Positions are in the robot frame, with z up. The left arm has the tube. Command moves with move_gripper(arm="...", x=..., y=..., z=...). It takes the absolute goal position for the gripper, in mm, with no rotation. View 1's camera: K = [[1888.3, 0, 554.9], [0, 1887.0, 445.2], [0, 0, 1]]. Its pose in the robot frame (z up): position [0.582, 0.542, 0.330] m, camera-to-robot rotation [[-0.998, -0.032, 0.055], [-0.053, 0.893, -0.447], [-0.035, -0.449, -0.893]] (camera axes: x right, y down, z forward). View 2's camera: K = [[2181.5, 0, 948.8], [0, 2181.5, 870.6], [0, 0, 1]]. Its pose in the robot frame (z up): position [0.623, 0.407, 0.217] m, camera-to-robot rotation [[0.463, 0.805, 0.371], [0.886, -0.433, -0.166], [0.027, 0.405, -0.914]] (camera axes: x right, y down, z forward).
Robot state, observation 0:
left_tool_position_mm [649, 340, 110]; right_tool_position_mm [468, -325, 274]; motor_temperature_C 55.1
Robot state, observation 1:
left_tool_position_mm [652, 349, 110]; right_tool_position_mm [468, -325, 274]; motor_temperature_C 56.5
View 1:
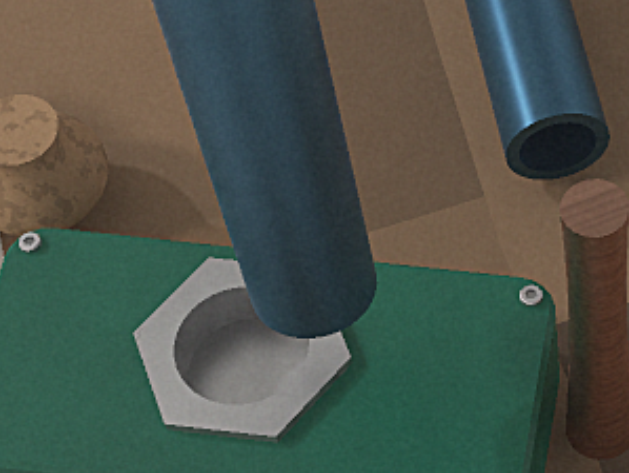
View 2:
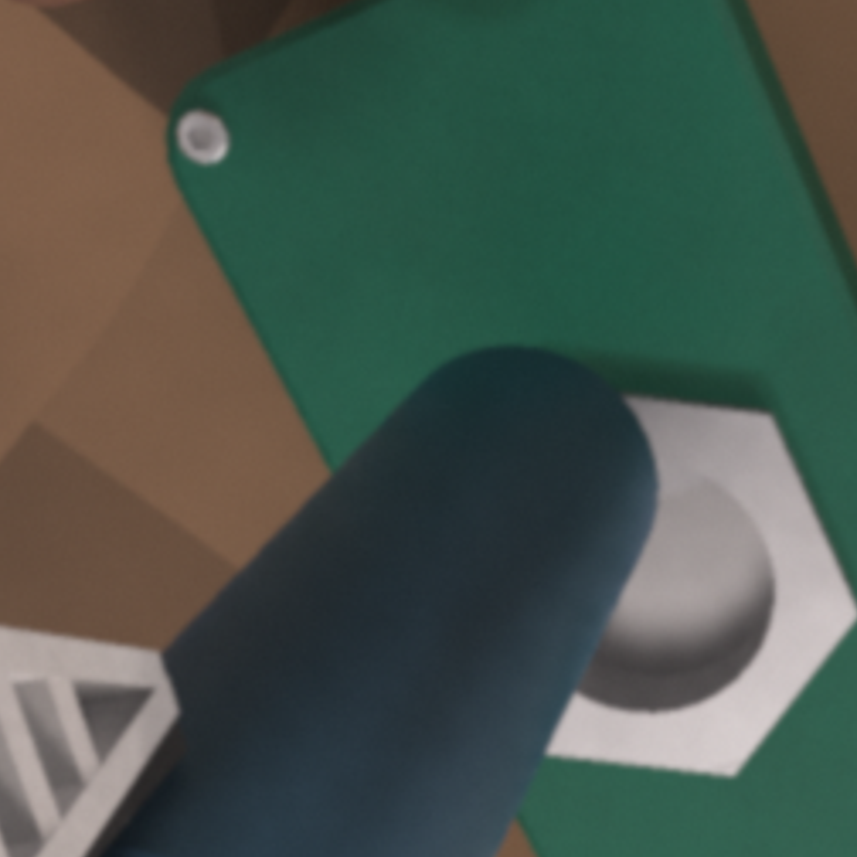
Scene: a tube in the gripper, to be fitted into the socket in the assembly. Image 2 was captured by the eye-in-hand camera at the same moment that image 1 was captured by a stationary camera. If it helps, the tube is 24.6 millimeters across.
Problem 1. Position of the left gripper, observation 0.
[649, 340, 110]

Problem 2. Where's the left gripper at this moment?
[652, 349, 110]

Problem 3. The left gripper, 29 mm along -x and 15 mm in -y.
move_gripper(arm="left", x=623, y=334, z=110)
